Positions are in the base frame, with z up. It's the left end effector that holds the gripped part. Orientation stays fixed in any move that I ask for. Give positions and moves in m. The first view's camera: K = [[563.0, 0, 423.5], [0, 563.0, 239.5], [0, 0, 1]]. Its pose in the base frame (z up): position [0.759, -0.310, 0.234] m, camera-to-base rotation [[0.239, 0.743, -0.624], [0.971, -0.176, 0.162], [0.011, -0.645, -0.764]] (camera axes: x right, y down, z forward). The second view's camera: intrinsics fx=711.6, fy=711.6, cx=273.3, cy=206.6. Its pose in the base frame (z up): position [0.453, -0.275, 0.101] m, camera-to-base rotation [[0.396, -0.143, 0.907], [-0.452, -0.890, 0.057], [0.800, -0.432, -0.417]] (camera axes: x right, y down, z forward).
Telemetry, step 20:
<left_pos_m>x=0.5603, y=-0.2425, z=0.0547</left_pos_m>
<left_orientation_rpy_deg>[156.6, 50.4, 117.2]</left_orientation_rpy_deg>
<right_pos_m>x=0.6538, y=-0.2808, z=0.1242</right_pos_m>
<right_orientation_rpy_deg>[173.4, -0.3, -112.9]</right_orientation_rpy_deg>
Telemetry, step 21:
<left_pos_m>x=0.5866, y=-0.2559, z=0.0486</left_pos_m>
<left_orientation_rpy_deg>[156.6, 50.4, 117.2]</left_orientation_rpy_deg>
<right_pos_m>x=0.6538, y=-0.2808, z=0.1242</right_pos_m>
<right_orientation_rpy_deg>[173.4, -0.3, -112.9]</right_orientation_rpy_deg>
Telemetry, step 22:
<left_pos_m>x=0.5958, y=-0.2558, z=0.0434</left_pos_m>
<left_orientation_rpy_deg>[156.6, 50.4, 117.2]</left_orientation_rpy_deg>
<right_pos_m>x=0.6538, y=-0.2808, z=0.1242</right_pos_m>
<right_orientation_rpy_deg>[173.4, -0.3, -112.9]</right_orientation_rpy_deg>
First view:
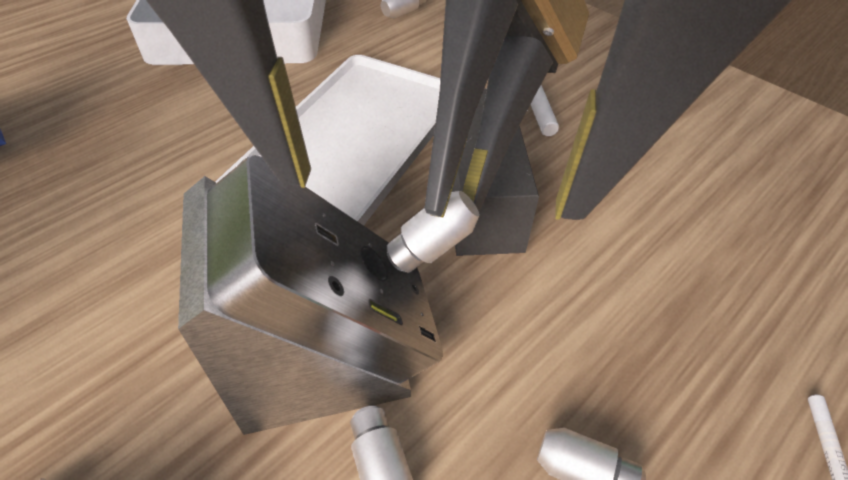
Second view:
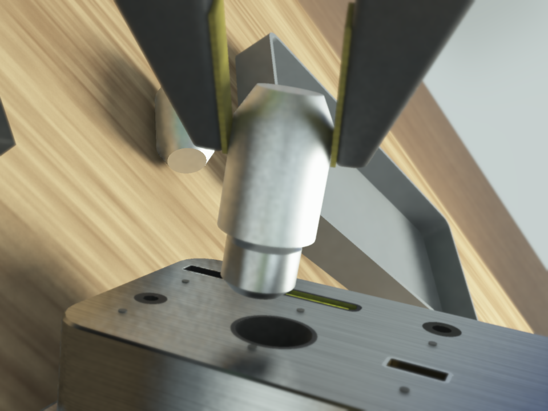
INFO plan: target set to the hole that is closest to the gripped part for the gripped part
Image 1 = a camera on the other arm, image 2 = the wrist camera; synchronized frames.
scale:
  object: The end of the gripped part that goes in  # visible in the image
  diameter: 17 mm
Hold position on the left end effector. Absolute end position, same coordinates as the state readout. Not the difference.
x=0.5958, y=-0.2558, z=0.0434

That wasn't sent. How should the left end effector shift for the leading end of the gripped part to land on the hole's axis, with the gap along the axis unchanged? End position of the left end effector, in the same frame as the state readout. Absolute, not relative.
x=0.5950, y=-0.2592, z=0.0481
